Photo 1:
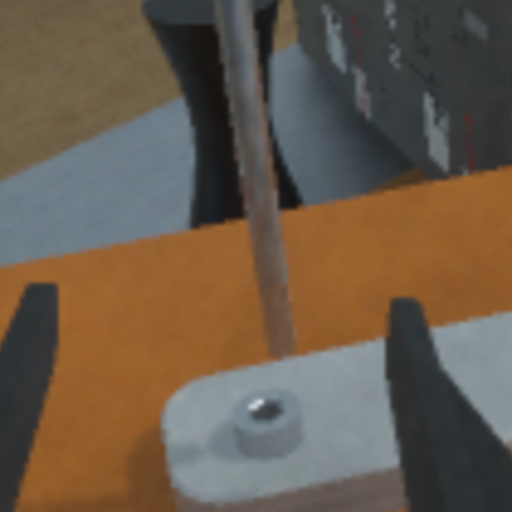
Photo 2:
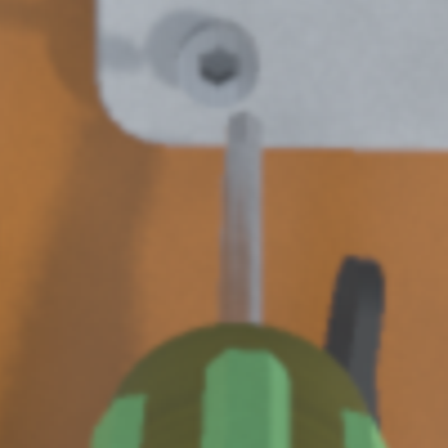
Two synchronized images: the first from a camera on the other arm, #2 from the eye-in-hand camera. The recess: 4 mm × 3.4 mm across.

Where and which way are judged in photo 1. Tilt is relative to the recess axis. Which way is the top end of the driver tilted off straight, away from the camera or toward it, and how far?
Toward the camera, 2.3 degrees
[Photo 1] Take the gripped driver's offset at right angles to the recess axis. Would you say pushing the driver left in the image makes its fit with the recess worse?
No
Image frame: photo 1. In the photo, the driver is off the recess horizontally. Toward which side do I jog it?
The left side
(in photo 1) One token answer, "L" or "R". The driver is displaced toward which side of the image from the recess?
R
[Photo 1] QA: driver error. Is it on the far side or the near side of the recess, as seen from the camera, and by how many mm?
Near side, 3 mm
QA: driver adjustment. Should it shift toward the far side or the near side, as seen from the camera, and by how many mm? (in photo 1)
Far side, 3 mm
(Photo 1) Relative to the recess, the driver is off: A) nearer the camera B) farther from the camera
A
